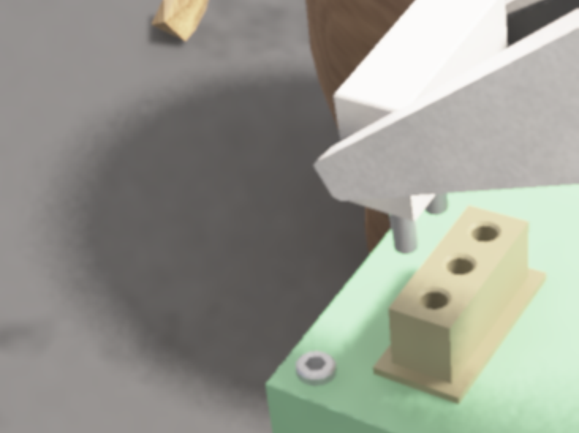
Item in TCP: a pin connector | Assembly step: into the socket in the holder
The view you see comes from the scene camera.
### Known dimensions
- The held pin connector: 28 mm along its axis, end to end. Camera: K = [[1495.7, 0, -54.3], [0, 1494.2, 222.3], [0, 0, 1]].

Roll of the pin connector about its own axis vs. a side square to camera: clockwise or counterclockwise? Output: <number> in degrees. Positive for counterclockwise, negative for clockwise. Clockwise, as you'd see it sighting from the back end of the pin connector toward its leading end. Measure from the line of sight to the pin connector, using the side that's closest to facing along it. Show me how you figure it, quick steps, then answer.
Across its leading end, its midline runs from (426, 204) to (446, 210)
Square to the camera, that would run from (424, 208) to (447, 206)
So it's rolled about 32° clockwise
=> -32
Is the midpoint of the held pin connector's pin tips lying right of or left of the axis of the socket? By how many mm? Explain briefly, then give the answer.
Leading end at (436, 207), socket at (459, 264)
Gap along the axis ≈ 18.7 mm
Pushed straight in, it lands at (439, 308)
Its miss has a component of 21.2 px left
Scale that way ≈ 7.35 px/mm
Offset = 21.2 / 7.35 = 2.9 mm
=> Left, 2.9 mm
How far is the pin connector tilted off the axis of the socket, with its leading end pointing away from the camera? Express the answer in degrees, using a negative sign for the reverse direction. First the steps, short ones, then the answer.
Leading end at (436, 207)
20 mm back along its center line: (425, 92)
If it were straight, that would be at (431, 85)
The difference has a component of 6.9 px towards the camera
At about 4.64 px/mm, that's 6.9 / 4.64 = 1.5 mm
Its back end leans asin(1.5 / 20) = 4° that way, so its leading end points away from the camera
=> 4
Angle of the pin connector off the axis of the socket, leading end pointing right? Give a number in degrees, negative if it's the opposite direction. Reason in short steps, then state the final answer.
Leading end at (436, 207)
20 mm back along its center line: (425, 92)
If it were straight, that would be at (431, 85)
The difference has a component of 6.7 px left
At about 8.38 px/mm, that's 6.7 / 8.38 = 0.8 mm
Its back end leans asin(0.8 / 20) = 2° that way, so its leading end points right
=> 2
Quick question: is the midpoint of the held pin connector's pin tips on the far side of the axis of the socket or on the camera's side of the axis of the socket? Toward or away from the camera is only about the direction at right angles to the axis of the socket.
Camera's side
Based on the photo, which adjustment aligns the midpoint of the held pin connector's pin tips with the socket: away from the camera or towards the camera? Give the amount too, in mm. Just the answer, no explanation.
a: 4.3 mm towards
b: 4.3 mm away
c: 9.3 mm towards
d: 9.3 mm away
d
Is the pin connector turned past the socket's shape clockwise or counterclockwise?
clockwise
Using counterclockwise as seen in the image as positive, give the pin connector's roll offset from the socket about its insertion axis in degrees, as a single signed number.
-2
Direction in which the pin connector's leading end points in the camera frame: [0.28, 0.71, 0.65]
